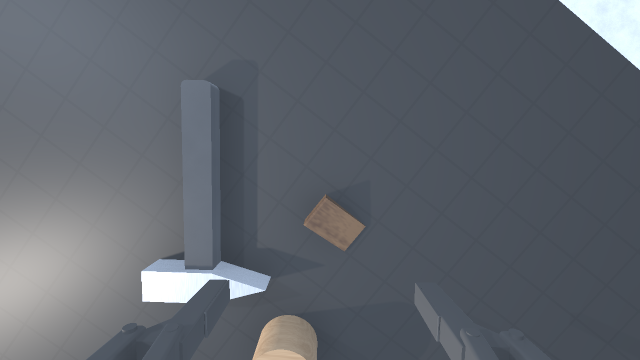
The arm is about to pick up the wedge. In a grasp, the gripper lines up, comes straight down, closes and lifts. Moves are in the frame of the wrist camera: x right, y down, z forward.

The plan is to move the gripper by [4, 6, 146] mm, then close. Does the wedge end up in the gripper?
No

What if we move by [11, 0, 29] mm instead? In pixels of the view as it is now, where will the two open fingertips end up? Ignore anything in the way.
[262, 272] and [417, 274]

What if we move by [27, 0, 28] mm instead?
[288, 272] and [443, 274]

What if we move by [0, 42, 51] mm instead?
[252, 323] and [390, 325]

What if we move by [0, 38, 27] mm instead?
[243, 336] and [400, 338]
